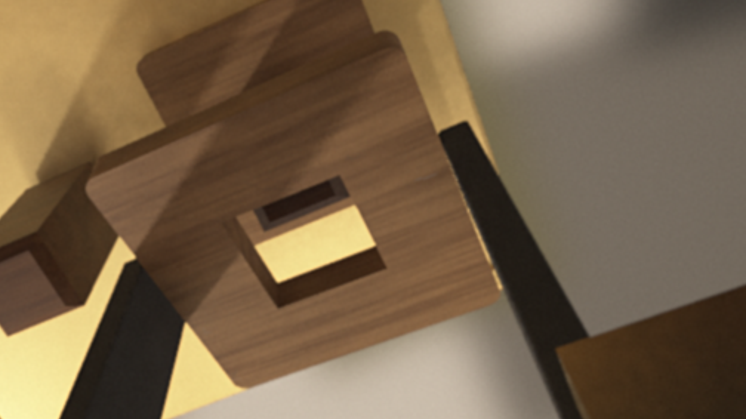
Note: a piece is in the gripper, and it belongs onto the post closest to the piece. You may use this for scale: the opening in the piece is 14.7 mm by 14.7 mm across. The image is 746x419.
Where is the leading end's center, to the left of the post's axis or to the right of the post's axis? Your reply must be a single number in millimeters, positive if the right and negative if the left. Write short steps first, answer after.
Leading end at x=305, y=221, post at x=287, y=178
Gap along the axis ≈ 6.9 mm
Pushed straight on, it lands at x=303, y=199
Its miss has a component of 14.2 px to the right
Scale that way ≈ 7.62 px/mm
Offset = 14.2 / 7.62 = 1.9 mm
Answer: 1.9

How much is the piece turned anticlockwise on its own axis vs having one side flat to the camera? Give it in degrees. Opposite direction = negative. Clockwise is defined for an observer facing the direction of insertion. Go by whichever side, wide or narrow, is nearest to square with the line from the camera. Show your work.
Across its leading end, its midline runs from x=173, y=273 to x=449, y=163
Square to the camera, that would run from x=153, y=229 to x=456, y=212
So it's rolled about 22° anticlockwise
Answer: 22

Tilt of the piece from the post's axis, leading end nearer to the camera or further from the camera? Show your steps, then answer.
If it were straight, the piece would be seen about 24° from end-on
It's seen about 35° from end-on
Its back end leans 35 - 24 = 11° further from the camera, so its leading end points nearer to the camera
Answer: nearer

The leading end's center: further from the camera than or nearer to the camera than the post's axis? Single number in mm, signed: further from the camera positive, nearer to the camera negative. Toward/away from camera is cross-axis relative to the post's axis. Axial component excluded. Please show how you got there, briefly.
Leading end at x=305, y=221, post at x=287, y=178
Gap along the axis ≈ 6.9 mm
Pushed straight on, it lands at x=303, y=199
Its miss has a component of 21.9 px further from the camera
Scale that way ≈ 7.1 px/mm
Offset = 21.9 / 7.1 = 3.1 mm
Answer: 3.1

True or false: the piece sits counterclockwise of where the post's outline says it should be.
True.

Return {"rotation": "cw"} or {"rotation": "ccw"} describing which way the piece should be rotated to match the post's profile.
{"rotation": "cw"}

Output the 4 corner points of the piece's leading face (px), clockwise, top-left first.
x=89, y=160, x=393, y=23, x=493, y=274, x=241, y=364

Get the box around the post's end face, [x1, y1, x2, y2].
[238, 131, 335, 222]

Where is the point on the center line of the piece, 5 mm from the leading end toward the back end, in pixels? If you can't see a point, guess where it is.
x=306, y=245

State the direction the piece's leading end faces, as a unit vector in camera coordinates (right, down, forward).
[-0.03, -0.57, 0.82]

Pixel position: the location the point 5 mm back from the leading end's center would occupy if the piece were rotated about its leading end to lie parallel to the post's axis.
x=306, y=238
